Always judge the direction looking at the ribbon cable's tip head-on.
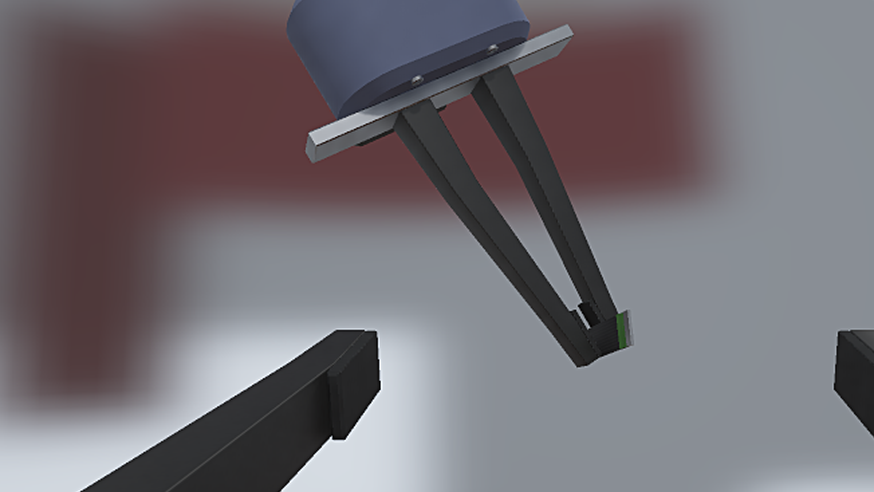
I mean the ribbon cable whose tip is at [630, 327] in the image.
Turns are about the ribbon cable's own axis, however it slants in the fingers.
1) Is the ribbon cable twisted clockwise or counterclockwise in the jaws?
clockwise
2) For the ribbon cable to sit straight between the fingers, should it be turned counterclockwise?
yes
